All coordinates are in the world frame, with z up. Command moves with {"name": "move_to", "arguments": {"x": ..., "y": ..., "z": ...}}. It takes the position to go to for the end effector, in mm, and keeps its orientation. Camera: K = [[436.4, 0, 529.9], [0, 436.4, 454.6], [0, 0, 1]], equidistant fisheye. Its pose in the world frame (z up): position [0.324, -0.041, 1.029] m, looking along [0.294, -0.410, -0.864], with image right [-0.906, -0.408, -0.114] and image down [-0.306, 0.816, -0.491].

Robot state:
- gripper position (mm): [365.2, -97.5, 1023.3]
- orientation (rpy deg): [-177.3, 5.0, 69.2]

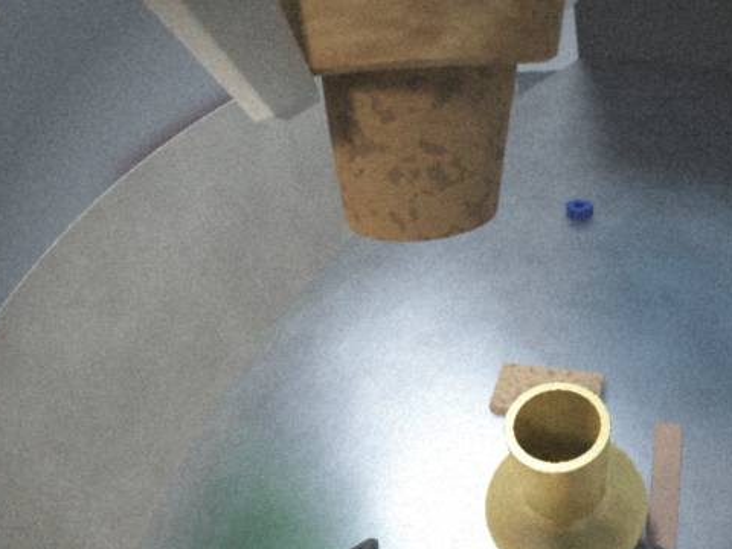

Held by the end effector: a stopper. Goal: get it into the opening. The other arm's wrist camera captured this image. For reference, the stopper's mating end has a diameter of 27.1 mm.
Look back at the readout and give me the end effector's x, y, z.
[365.2, -97.5, 1023.3]
